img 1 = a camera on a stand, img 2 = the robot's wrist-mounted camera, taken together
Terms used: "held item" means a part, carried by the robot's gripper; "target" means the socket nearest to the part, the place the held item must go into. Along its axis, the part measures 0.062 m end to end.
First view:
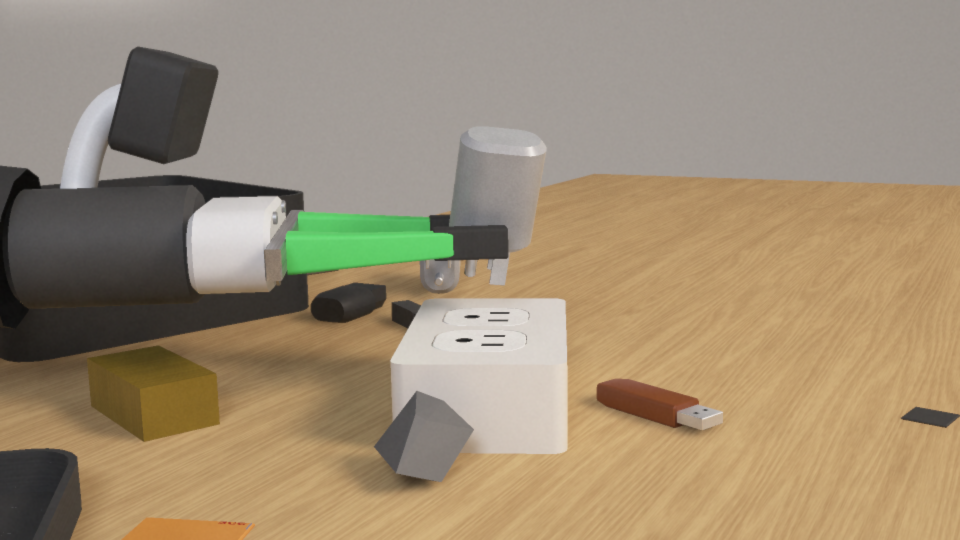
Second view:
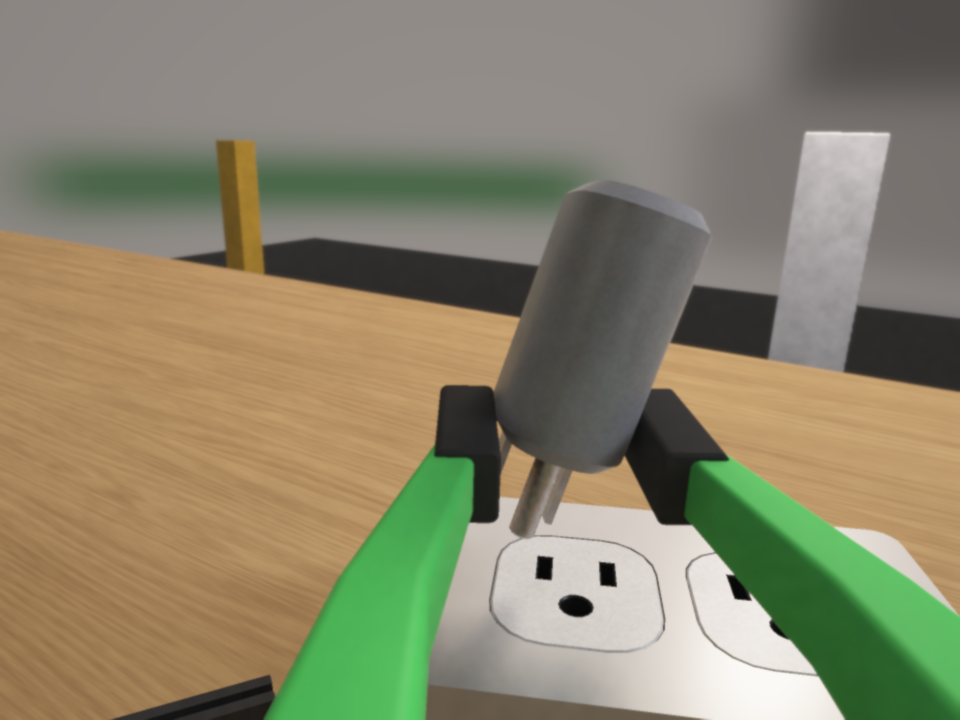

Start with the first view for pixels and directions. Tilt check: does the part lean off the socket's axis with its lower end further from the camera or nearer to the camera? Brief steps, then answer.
If it were straight, the part would be seen about 79° from end-on
It's seen about 62° from end-on
Its top leans 79 - 62 = 17° nearer to the camera, so its lower end points further from the camera
Answer: Further

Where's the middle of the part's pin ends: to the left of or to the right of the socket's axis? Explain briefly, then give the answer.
Lower end at (483, 276), socket at (486, 316)
Gap along the axis ≈ 14.5 mm
Pushed straight in, it lands at (484, 310)
Its miss has a component of 2.2 px to the left
Scale that way ≈ 2.42 px/mm
Offset = 2.2 / 2.42 = 0.9 mm
Answer: Left

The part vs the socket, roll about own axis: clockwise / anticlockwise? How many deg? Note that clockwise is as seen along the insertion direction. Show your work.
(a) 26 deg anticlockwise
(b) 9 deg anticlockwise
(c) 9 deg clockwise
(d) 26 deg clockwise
Across its lower end, its midline runs from (464, 274) to (502, 277)
Matched to the socket, that would run from (464, 272) to (503, 279)
So it's rolled about 9° anticlockwise
Answer: b

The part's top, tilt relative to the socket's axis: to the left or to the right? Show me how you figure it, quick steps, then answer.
Lower end at (483, 276)
50 mm back along its center line: (500, 165)
If it were straight, that would be at (481, 155)
The difference has a component of 18.2 px to the right
At about 2.5 px/mm, that's 18.2 / 2.5 = 7.3 mm
Its top leans asin(7.3 / 50) = 8° that way, so its lower end points to the left
Answer: Right

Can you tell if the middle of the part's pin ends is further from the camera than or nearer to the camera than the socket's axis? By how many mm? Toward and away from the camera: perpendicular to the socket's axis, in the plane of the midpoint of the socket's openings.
Further, 12.0 mm

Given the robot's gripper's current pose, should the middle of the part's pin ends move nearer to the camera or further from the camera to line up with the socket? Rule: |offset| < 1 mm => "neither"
Nearer
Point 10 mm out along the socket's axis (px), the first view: (486, 292)
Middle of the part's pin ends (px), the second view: (517, 520)
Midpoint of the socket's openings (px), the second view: (575, 586)
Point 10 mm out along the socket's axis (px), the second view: (579, 541)
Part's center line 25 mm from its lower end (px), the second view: (563, 398)
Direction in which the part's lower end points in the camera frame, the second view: [-0.33, 0.93, 0.17]
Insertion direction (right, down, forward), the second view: [-0.03, 0.95, 0.31]
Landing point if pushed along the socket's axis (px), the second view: (514, 585)
